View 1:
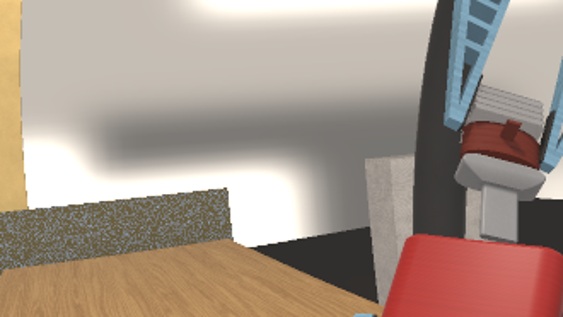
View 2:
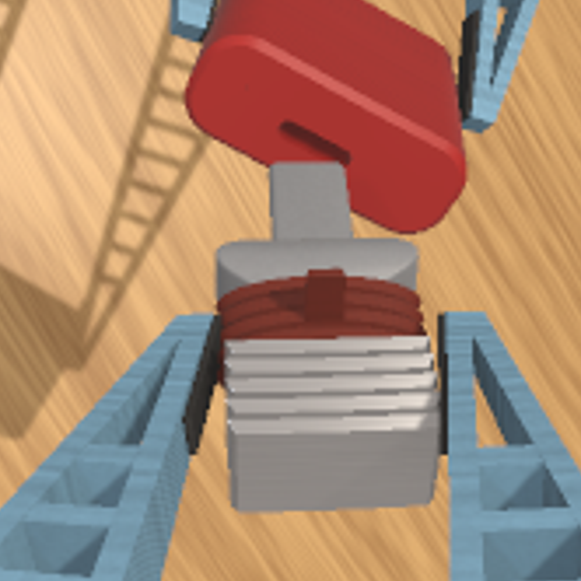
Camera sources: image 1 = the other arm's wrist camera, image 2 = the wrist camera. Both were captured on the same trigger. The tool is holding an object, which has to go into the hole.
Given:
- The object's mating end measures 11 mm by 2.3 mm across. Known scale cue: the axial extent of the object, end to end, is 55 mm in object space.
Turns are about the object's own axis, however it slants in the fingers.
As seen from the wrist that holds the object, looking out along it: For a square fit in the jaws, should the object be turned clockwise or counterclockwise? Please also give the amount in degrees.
7° counterclockwise
